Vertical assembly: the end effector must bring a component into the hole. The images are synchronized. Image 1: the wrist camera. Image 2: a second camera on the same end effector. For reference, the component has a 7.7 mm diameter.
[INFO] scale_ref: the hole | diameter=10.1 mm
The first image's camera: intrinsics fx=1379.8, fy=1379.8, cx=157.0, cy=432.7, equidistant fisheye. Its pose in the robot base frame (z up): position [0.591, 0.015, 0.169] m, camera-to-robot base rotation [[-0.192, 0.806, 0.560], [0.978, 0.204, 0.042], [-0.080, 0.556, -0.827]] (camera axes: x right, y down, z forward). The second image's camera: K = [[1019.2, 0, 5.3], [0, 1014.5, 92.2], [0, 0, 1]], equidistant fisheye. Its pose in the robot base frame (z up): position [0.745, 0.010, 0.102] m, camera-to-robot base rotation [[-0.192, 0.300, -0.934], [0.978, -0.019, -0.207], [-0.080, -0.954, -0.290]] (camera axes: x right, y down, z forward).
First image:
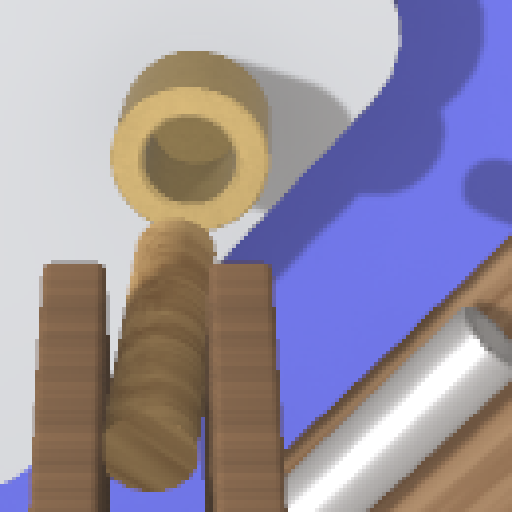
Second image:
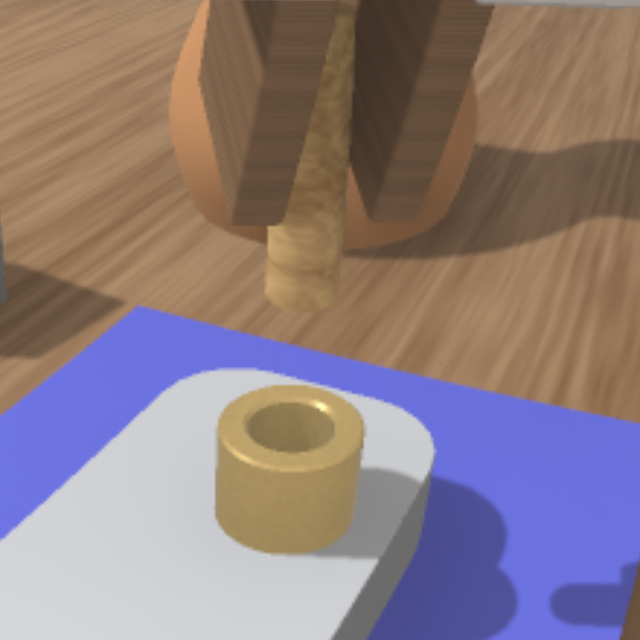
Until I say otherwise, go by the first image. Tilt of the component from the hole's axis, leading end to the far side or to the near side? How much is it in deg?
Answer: near side, 4 degrees
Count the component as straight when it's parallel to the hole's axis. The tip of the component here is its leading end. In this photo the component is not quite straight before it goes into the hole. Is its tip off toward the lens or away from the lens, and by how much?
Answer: Toward the lens, 4°
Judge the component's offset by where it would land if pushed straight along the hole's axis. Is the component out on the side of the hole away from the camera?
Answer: Yes
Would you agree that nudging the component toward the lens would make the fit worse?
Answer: No
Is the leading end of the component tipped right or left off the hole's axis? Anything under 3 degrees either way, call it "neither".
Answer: neither
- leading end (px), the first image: [175, 253]
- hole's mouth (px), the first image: [189, 162]
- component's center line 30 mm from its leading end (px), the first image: [149, 449]
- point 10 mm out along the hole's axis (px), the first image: [183, 200]
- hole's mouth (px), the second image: [291, 423]
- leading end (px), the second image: [301, 291]
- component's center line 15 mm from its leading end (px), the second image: [309, 162]
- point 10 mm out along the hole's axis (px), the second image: [296, 350]
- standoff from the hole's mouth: 18 mm
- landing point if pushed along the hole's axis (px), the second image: [293, 432]
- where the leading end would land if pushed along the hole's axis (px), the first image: [187, 177]
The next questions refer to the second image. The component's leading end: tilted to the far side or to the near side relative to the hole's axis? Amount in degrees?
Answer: far side, 4 degrees
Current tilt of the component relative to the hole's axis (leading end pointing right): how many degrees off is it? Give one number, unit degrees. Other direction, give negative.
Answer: -1
